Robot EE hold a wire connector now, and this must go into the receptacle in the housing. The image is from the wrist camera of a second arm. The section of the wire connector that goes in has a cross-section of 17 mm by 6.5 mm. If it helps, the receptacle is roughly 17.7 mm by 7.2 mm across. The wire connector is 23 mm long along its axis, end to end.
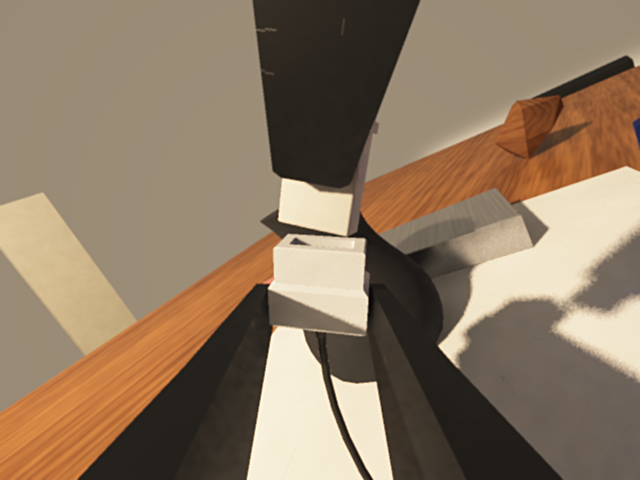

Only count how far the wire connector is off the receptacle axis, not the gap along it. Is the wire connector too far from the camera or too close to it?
Too close to the camera, by 15.4 mm.
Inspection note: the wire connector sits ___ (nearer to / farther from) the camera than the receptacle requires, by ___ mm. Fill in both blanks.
Nearer to, 15.4 mm
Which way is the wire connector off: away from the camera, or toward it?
toward
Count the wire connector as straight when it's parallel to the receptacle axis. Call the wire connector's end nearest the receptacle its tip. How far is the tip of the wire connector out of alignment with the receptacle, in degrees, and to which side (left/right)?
7 degrees, left
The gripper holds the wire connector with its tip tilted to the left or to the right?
The tip is tilted to the left.
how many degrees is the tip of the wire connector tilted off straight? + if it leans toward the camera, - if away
+3°
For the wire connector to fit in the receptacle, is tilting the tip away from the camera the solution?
Yes
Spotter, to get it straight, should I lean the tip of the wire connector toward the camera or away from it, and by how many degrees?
Away from the camera, 3°
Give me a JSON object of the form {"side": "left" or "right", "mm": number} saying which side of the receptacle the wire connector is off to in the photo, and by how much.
{"side": "left", "mm": 1.3}
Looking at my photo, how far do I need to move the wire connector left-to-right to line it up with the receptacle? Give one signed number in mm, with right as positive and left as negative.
+1.3 mm
